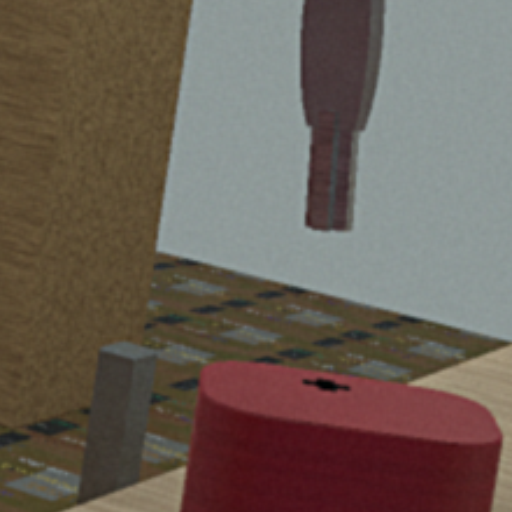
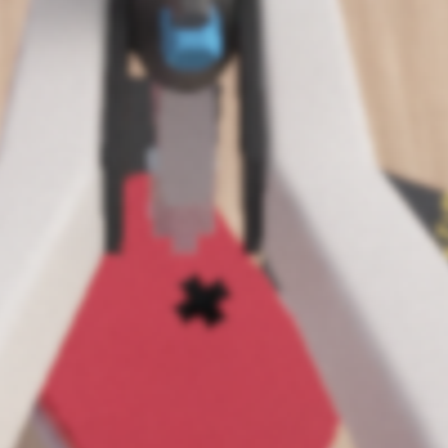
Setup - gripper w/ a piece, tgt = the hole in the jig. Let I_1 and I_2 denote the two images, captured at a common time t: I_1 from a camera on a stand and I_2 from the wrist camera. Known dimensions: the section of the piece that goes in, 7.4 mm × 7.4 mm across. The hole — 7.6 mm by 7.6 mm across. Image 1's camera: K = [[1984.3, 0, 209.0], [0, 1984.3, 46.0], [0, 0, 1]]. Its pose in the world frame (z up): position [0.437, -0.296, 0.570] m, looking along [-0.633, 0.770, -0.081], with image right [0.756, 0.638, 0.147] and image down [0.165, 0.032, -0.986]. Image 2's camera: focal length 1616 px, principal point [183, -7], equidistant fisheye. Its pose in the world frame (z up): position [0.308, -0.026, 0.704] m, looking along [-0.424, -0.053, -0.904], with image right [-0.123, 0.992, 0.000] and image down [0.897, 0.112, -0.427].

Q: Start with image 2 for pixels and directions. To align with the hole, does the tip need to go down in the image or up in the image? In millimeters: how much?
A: Down, 2.7 mm

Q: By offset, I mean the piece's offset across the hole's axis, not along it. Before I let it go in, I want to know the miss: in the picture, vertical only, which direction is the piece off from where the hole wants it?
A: Up

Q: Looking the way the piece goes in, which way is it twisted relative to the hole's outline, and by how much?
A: Clockwise, 28°

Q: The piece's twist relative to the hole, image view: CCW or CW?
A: CW

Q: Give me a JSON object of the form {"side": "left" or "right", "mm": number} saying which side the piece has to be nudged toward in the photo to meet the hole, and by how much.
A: {"side": "right", "mm": 2.7}

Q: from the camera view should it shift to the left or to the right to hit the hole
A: to the right

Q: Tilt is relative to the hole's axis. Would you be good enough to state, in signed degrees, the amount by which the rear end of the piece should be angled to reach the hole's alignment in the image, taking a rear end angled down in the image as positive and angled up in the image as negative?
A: +6°

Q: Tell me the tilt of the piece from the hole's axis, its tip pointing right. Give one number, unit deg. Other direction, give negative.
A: 0

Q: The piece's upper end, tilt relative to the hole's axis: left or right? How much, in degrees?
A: 0 deg
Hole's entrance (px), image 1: [326, 385]
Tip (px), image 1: [328, 229]
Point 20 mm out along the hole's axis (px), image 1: [345, 266]
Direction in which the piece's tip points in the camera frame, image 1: [-0.07, 1.00, 0.03]
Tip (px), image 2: [182, 226]
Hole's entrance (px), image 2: [202, 301]
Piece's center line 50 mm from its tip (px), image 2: [182, 18]
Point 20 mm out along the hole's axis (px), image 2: [204, 261]
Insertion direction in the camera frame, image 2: [0.00, 0.43, 0.90]
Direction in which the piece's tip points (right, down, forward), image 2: [0.00, 0.51, 0.86]
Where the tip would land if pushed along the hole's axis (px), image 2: [182, 282]
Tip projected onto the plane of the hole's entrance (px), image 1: [304, 382]
